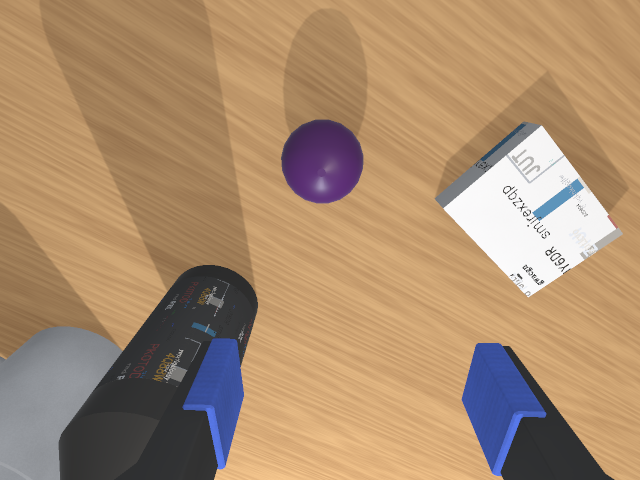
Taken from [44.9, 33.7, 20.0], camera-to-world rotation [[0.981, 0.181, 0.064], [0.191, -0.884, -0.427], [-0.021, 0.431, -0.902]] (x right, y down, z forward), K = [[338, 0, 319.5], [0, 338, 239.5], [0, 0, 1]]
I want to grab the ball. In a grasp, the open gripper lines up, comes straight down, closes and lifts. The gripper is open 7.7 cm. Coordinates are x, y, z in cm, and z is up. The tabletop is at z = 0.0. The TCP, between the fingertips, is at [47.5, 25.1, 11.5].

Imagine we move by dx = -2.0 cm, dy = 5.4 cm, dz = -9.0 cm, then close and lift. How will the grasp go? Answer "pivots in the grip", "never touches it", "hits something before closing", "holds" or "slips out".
holds

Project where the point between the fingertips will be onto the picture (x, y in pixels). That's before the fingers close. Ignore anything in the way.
[327, 150]

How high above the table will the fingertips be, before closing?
2.5 cm

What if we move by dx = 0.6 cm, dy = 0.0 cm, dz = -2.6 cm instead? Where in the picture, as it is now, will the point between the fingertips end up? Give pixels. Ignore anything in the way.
[362, 323]

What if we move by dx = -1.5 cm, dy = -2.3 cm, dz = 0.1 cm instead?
[299, 411]

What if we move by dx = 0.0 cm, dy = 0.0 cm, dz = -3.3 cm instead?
[348, 310]

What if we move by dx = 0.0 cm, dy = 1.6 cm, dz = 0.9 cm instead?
[368, 355]

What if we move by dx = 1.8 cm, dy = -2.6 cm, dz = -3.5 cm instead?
[373, 358]

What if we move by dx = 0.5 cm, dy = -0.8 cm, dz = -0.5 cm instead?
[359, 377]

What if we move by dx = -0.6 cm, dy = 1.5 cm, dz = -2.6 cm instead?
[344, 288]

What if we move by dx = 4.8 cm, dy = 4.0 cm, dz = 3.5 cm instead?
[639, 401]
